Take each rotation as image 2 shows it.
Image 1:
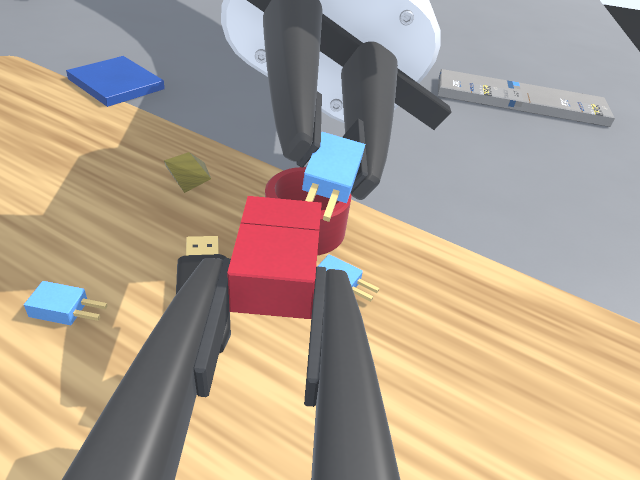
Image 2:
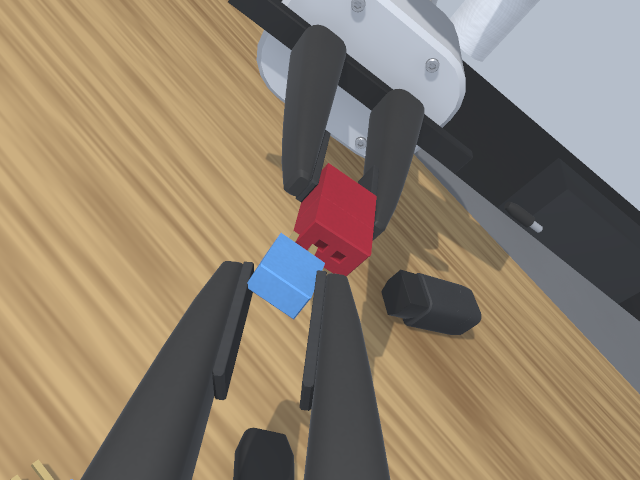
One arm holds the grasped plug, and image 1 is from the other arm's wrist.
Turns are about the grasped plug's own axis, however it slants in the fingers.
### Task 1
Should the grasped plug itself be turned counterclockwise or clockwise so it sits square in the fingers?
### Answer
counterclockwise
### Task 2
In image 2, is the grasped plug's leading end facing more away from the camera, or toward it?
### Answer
away
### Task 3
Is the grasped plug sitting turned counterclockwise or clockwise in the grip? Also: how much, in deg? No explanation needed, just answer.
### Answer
clockwise, 28°
